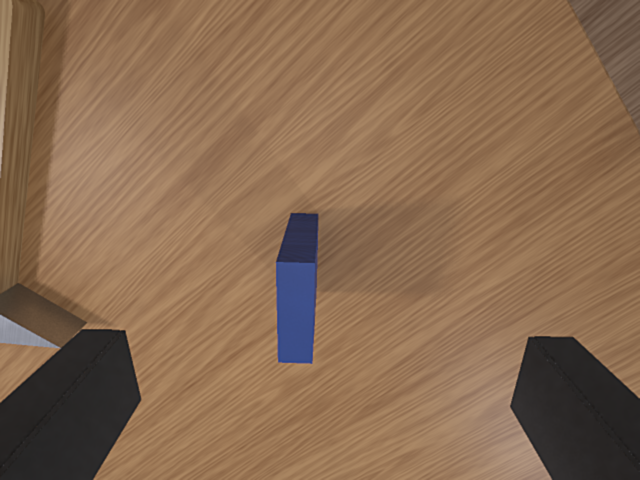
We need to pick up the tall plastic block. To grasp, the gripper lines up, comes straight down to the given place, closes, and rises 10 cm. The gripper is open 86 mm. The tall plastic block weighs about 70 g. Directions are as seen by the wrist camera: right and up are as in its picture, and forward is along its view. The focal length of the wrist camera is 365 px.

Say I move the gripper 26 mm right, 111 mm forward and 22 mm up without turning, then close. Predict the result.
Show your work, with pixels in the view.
Open fingertips: [289, 251] and [452, 253]
Their height above the table: 49 mm
Way in: a finger hits the tall plastic block at [283, 261].
Answer: A finger hits the tall plastic block on the way in.

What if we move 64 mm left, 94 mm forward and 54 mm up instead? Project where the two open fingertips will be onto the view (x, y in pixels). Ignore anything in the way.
[102, 188] and [279, 189]

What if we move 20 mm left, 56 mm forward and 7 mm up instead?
[156, 297] and [383, 300]

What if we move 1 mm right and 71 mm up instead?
[139, 53] and [522, 54]
